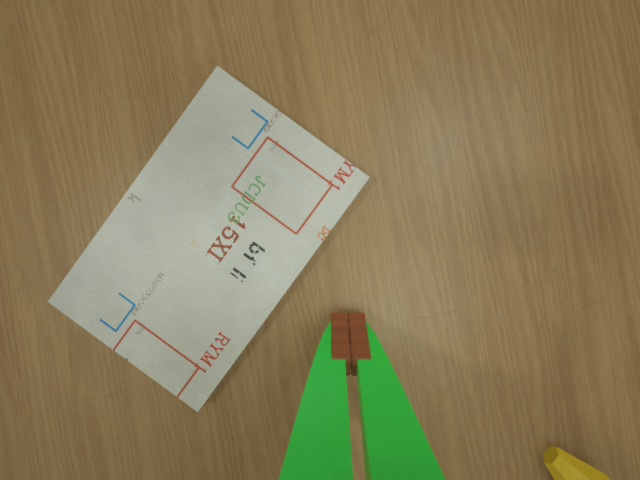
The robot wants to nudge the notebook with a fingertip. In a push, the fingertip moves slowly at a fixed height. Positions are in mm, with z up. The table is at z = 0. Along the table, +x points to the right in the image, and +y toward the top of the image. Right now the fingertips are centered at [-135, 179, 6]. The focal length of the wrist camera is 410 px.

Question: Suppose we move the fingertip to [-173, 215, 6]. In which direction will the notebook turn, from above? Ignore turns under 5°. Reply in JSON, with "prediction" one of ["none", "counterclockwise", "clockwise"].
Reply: {"prediction": "counterclockwise"}

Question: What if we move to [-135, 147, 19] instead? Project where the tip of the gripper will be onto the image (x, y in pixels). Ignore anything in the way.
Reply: [348, 399]
